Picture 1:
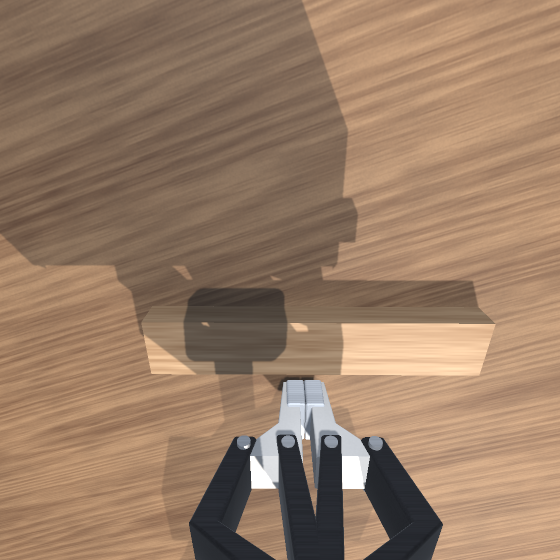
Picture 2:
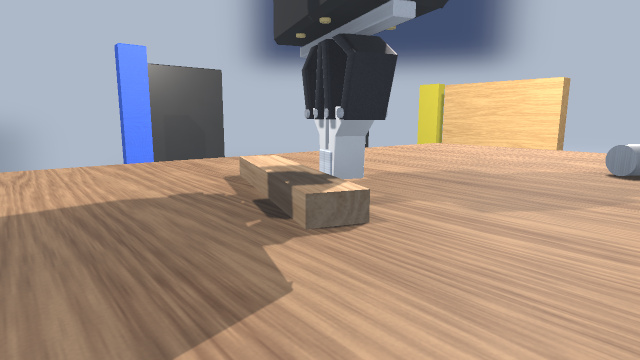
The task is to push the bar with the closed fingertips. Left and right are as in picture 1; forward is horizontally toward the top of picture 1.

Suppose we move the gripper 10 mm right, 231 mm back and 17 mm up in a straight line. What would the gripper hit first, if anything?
Nothing
